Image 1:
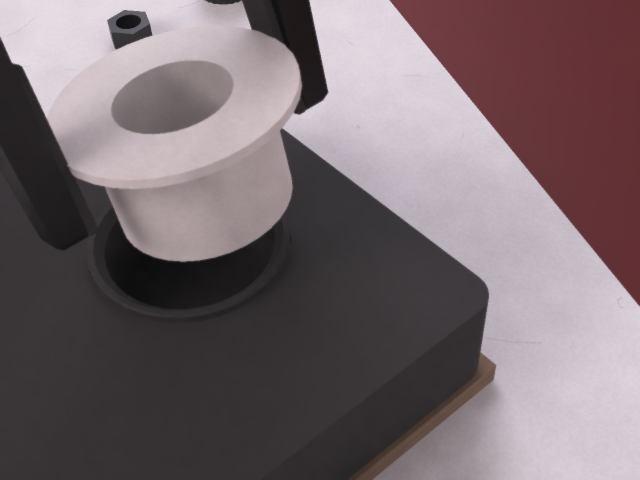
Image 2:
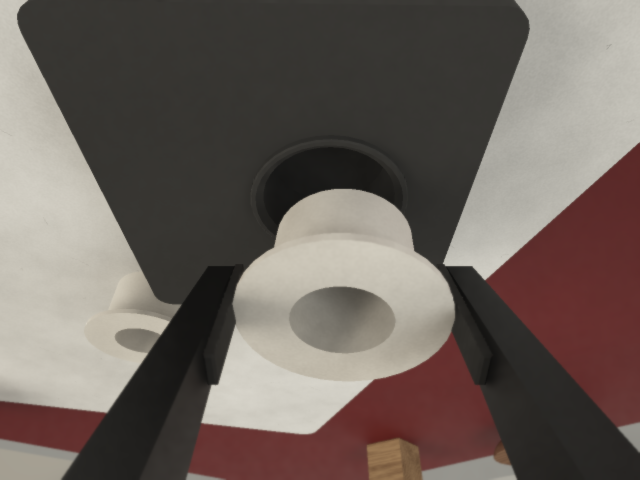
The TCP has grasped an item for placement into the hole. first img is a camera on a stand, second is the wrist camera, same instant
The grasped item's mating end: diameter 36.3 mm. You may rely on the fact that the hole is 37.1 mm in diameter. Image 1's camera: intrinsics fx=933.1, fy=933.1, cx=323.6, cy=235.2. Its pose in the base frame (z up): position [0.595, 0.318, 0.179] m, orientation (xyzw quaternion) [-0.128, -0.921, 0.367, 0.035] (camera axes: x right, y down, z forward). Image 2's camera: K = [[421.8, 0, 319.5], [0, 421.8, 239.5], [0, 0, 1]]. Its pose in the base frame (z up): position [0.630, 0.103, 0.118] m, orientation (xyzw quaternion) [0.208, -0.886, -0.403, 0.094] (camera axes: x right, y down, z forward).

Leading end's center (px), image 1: [206, 199]
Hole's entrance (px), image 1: [188, 236]
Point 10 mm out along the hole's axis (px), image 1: [182, 203]
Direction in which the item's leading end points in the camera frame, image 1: [0.16, 0.72, 0.67]
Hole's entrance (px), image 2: [329, 205]
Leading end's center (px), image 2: [343, 244]
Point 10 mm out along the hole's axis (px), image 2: [329, 232]
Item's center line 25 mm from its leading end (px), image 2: [341, 318]
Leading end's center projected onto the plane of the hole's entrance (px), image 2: [342, 214]
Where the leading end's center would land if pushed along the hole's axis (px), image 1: [212, 236]

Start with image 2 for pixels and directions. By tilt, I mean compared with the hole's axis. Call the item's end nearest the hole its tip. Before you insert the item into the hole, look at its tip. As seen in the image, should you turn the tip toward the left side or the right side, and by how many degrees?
The left side, 3 degrees

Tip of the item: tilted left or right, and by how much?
Right by 3°

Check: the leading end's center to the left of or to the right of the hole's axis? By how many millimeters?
Right, 3.6 mm

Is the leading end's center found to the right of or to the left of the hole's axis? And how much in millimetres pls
Right, 3.6 mm

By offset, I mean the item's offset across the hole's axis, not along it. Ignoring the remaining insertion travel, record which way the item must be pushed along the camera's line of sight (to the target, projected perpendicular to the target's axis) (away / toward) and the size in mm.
Toward, 3.8 mm

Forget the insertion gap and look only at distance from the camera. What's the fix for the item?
Move it toward the camera.

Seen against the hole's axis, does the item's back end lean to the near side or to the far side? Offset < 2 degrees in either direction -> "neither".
Near side

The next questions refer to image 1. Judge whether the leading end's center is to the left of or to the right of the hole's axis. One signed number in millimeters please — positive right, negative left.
+5.1

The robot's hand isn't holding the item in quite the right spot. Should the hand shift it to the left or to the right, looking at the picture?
It should shift it to the left.
